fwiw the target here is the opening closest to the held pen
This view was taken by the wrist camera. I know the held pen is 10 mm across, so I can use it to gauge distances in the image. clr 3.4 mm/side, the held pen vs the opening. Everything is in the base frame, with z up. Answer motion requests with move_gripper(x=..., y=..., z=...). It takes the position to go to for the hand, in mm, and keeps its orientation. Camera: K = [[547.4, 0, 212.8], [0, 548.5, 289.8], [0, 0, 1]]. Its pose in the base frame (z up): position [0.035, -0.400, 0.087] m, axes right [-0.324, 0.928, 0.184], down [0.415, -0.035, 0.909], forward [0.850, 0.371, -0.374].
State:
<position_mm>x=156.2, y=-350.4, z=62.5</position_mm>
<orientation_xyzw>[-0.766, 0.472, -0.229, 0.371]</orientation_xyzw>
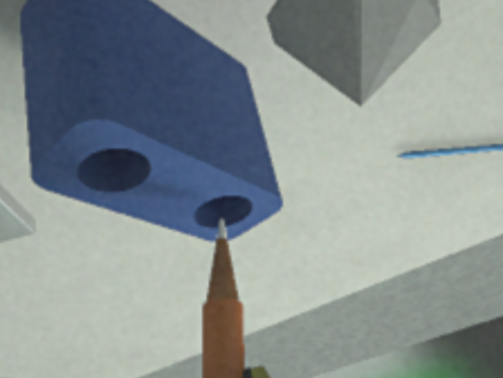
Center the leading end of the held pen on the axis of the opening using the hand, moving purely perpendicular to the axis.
move_gripper(x=162.0, y=-346.6, z=62.5)

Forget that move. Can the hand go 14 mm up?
move_gripper(x=156.2, y=-350.4, z=76.5)
